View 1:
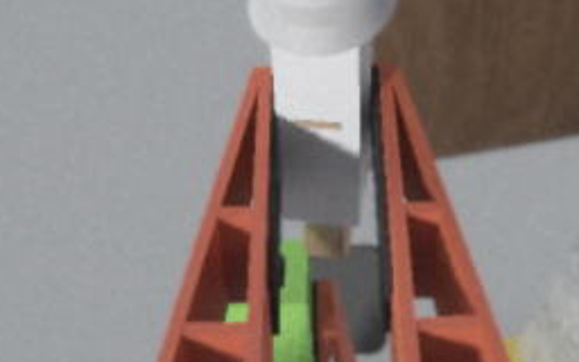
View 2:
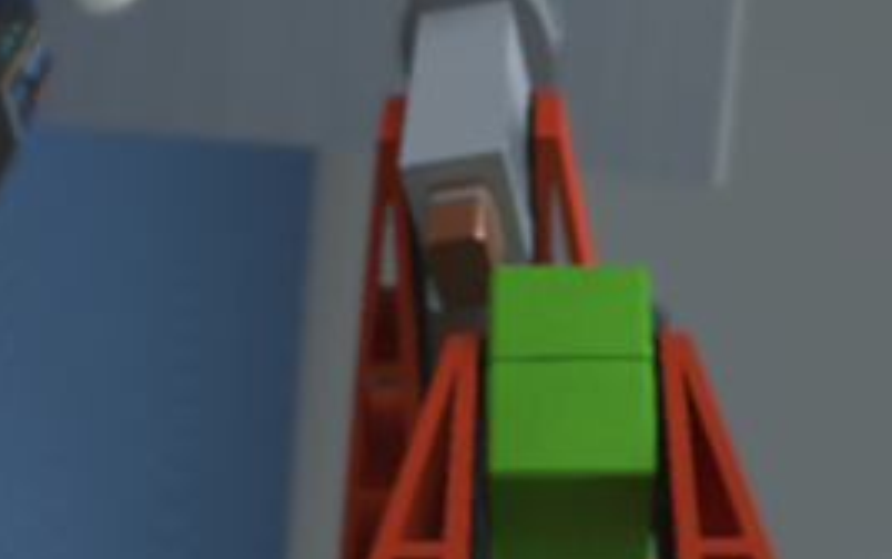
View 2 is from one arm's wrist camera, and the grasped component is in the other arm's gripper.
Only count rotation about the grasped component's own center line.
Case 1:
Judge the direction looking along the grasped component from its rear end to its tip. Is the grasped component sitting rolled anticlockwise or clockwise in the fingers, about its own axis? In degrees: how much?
clockwise, 9°

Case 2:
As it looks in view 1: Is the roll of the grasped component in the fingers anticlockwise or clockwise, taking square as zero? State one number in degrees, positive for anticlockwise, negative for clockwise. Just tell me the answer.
-9
